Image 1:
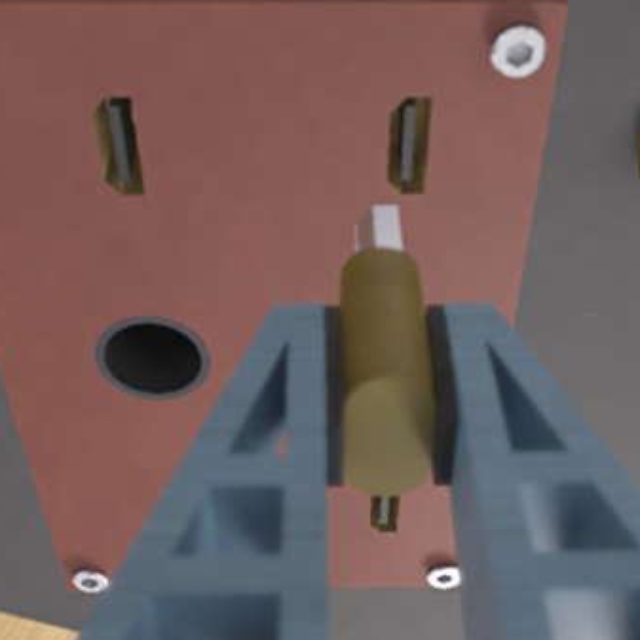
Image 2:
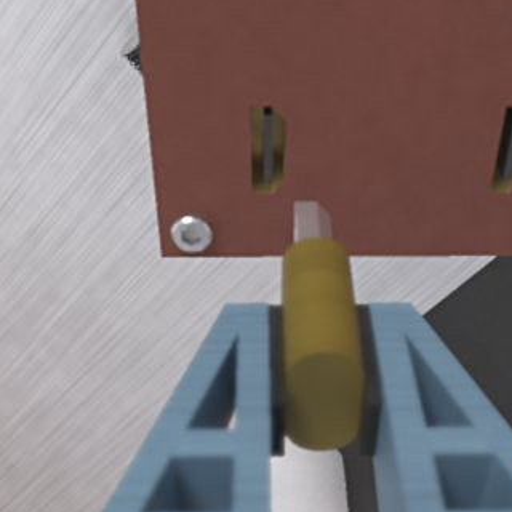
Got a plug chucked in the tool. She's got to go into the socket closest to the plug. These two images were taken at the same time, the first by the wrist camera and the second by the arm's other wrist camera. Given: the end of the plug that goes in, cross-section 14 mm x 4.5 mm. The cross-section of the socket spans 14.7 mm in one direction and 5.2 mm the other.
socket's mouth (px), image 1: (408, 147)
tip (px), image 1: (375, 256)
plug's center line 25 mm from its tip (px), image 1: (385, 407)
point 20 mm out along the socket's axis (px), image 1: (419, 239)
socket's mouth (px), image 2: (268, 151)
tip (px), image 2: (311, 244)
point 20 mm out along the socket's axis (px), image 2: (269, 223)
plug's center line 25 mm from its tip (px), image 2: (321, 375)
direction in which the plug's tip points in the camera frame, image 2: [-0.03, -0.71, 0.70]
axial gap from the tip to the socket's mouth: 24.1 mm
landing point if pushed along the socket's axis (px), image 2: (303, 155)
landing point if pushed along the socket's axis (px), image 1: (366, 142)
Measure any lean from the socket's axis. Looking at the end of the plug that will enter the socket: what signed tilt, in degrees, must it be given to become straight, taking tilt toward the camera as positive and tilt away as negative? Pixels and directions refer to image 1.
2°
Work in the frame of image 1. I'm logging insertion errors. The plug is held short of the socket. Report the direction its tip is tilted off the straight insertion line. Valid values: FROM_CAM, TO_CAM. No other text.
FROM_CAM
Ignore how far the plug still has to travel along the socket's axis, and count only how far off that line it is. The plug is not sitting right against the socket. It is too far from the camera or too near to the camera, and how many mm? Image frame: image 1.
Too near to the camera, by 1.4 mm.
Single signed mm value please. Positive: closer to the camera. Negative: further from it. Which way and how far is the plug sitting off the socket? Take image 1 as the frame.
1.4
